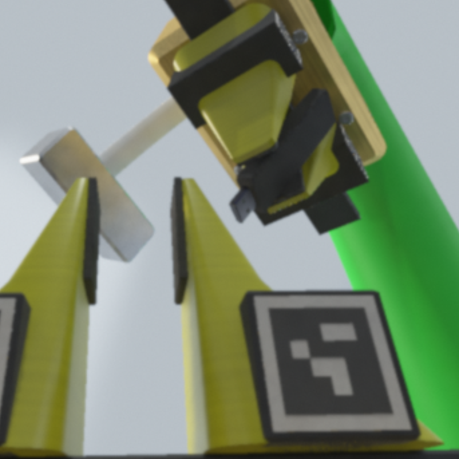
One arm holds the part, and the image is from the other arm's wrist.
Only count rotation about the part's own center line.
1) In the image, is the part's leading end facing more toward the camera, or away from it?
toward

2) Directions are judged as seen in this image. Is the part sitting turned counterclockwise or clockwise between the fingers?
clockwise

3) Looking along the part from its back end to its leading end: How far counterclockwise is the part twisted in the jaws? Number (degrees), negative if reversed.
17

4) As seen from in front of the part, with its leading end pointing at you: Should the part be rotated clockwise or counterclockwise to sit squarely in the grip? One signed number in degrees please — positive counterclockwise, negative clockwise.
17
